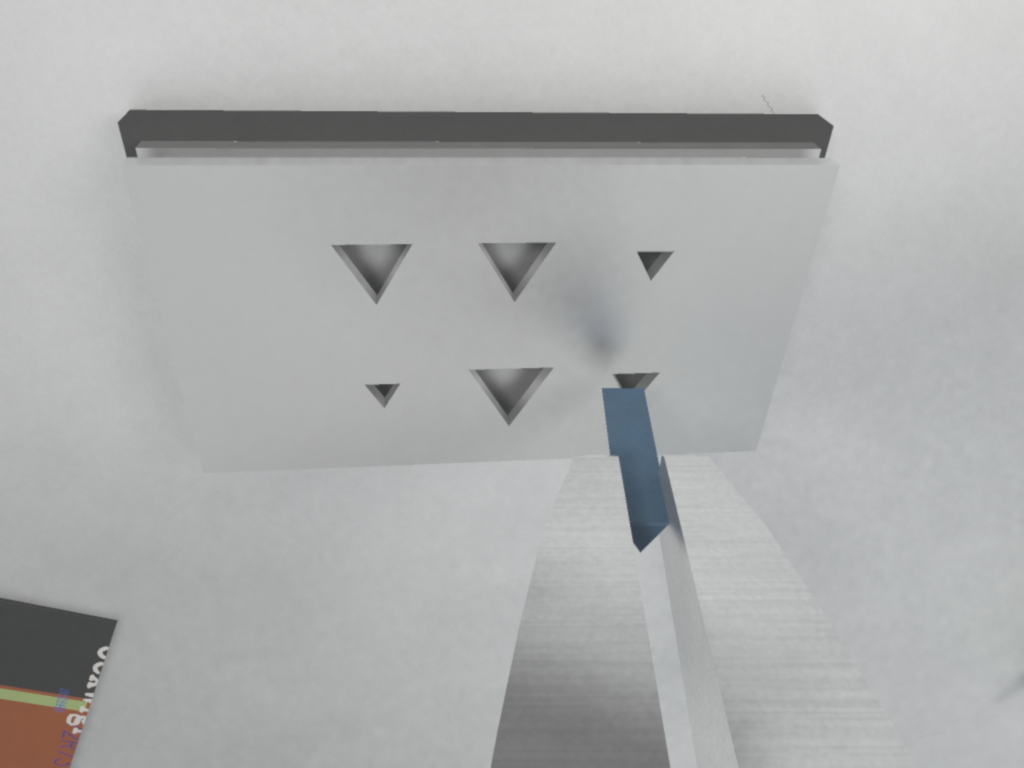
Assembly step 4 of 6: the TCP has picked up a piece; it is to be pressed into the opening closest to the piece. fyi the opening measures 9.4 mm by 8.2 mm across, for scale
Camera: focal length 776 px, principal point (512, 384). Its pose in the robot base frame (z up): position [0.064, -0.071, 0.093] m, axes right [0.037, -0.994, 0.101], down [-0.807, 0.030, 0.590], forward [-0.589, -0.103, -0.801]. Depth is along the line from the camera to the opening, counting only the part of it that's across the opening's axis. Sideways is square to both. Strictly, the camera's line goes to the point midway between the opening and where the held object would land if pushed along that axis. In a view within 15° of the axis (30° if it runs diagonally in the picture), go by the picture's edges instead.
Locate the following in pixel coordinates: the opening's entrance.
(634, 384)

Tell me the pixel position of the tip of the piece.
(621, 396)

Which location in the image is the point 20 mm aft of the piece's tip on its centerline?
(633, 470)

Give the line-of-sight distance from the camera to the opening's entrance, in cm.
15.2 cm

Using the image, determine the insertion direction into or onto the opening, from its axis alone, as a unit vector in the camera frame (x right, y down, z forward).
[-0.10, -0.59, 0.80]

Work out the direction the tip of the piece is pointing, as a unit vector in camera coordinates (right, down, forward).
[0.02, -0.59, 0.81]

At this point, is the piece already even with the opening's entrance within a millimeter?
no

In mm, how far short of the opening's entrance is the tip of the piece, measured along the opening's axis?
7.4 mm

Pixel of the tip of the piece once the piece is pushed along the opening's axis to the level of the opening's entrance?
(613, 373)

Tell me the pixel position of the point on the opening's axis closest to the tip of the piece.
(643, 408)

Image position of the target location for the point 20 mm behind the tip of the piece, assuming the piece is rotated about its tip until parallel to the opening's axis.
(648, 471)

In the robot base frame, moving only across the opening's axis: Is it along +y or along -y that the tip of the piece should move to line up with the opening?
-y

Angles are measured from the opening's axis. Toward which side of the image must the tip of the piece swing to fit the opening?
Left

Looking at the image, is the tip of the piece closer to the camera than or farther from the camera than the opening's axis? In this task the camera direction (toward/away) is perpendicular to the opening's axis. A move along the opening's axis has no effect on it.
closer

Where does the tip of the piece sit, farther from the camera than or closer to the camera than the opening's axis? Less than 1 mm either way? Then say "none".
closer

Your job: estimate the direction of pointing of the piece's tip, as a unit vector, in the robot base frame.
[0.00, -0.12, -0.99]

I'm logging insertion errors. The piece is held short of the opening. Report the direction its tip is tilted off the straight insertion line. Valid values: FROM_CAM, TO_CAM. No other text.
FROM_CAM

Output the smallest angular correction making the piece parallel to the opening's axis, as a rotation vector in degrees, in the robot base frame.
[7, 0, 0]
